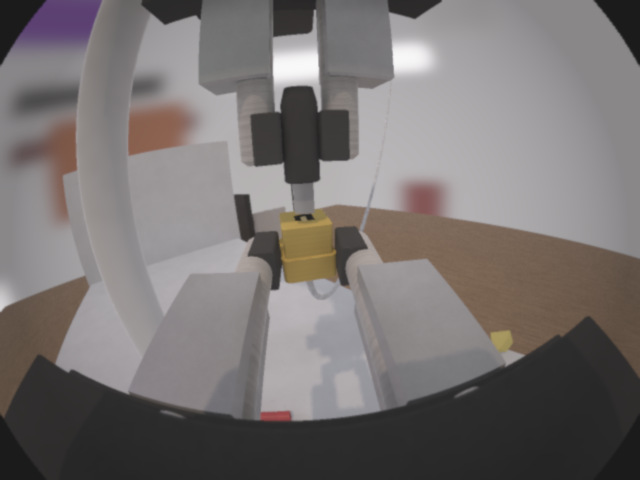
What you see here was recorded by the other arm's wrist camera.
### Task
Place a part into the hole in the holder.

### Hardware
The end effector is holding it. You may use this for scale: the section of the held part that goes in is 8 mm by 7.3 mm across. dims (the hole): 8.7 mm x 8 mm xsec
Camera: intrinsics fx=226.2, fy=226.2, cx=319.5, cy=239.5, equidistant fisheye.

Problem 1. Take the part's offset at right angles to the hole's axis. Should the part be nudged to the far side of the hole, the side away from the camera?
Yes
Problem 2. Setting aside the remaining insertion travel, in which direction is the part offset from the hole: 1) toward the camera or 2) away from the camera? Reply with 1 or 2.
1
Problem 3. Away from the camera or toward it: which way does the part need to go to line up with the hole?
away
